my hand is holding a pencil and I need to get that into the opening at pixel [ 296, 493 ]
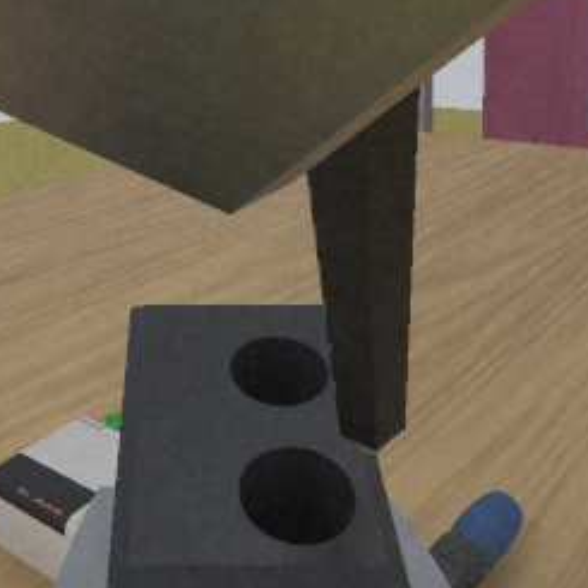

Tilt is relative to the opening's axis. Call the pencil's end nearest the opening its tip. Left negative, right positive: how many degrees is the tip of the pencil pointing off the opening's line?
5°
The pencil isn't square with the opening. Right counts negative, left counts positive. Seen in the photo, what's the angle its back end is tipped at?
5°
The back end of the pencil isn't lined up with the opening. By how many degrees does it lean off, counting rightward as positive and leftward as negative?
-5°
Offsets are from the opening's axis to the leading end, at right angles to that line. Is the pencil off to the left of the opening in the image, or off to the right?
It's off to the right.
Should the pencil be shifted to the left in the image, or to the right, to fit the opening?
It should be shifted to the left.
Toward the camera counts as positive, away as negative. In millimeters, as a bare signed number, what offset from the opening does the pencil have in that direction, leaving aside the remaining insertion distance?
-4.3
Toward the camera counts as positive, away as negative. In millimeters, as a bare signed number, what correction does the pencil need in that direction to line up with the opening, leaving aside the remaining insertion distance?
4.3
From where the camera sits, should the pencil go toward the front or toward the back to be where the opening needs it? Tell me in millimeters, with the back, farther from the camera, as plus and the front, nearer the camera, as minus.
-4.3 mm
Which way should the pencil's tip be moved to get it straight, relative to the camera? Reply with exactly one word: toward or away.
toward
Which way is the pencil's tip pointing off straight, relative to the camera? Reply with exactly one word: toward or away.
away
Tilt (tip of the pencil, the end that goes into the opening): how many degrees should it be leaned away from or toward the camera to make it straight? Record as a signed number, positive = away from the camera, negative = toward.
-24°
